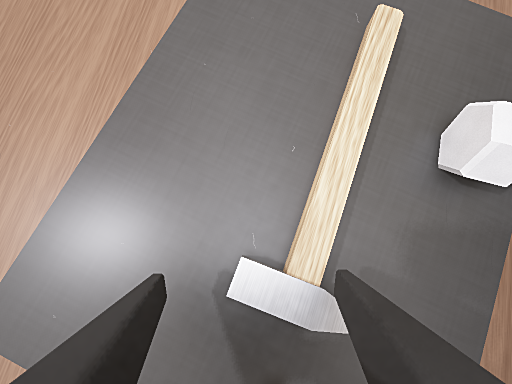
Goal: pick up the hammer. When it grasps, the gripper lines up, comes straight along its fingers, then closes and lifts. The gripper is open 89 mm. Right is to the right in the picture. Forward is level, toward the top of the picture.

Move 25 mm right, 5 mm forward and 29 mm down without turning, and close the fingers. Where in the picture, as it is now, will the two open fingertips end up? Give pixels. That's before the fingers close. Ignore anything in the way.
(220, 270) and (357, 267)

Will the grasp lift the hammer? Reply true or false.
true
